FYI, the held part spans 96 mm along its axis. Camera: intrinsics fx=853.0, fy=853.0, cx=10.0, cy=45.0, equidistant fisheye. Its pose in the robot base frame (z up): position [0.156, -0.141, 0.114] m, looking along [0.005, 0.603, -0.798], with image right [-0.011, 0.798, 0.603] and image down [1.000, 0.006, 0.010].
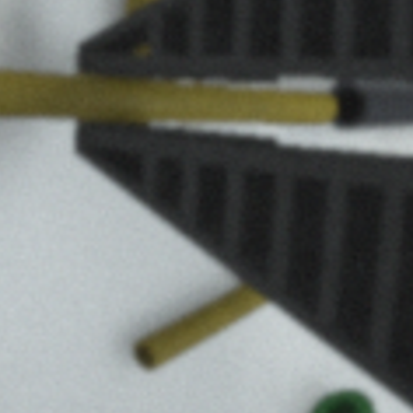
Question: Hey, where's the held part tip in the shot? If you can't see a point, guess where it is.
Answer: [321, 108]
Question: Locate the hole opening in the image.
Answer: [345, 105]
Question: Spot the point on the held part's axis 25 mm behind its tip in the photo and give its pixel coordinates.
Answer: [248, 105]
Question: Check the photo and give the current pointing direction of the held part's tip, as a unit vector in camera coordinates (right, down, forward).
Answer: [0.81, 0.08, 0.58]
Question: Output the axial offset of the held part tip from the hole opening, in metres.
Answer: 0.0105
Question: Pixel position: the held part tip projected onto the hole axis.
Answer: [320, 105]
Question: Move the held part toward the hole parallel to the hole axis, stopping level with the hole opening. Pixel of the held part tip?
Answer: [346, 108]
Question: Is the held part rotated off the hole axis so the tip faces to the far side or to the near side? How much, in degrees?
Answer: 1.5° to the near side
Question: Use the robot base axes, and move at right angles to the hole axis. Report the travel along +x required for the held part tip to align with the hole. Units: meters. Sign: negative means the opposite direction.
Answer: -0.0007
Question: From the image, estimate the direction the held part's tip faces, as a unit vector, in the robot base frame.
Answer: [0.07, 1.00, 0.03]
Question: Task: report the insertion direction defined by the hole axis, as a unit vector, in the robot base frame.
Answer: [0.05, 1.00, 0.00]
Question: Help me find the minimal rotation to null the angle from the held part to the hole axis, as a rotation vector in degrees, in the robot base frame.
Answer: [-2, 0, 1]
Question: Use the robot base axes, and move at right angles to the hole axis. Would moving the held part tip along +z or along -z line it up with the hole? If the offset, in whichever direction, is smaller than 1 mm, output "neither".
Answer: neither
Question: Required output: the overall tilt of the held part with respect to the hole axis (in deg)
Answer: 2.1
